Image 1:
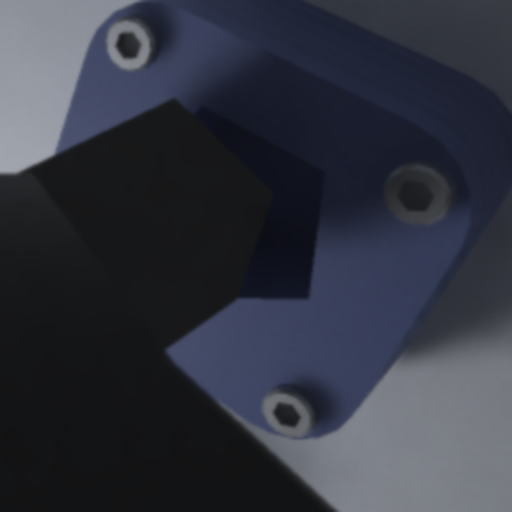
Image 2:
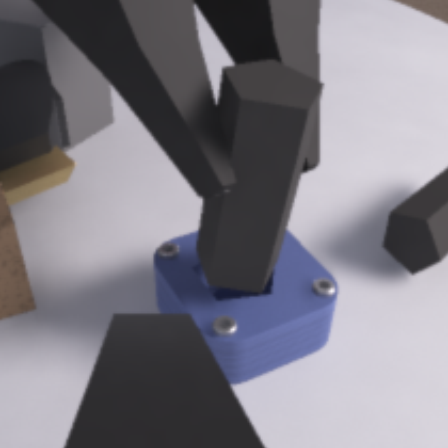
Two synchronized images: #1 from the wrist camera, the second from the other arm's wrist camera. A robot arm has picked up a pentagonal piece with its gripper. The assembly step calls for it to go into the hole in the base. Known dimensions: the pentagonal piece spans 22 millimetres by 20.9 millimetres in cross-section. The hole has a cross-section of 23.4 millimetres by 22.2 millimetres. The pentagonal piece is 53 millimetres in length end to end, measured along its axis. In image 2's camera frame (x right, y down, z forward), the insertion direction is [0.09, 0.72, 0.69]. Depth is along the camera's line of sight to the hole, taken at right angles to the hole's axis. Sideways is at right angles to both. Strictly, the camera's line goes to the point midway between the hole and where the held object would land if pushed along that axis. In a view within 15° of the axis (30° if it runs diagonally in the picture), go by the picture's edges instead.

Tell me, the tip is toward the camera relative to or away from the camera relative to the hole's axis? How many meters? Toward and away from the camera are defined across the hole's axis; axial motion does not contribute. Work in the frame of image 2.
0.004 m toward

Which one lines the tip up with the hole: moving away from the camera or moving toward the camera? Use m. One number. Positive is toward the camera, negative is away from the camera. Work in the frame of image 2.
-0.004

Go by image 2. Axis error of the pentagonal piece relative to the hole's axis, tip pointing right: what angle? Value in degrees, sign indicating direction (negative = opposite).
-8

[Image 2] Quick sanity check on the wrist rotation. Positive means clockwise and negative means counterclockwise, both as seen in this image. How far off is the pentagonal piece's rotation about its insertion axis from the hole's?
14°

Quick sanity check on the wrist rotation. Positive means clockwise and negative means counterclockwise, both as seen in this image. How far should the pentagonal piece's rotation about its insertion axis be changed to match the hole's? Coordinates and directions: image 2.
-14°

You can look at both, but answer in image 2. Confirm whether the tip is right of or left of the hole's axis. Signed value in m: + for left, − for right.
0.000

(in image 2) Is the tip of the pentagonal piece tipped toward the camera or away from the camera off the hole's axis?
away
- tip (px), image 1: [178, 203]
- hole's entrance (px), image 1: [226, 214]
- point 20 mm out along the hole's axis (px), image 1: [129, 285]
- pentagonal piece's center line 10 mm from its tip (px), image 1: [117, 238]
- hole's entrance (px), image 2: [236, 272]
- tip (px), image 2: [236, 263]
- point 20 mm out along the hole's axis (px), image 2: [238, 212]
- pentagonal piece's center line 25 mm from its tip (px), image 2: [253, 186]
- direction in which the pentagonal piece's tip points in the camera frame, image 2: [-0.04, 0.68, 0.74]
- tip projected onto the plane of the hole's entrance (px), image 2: [235, 282]
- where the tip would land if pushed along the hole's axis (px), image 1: [208, 183]
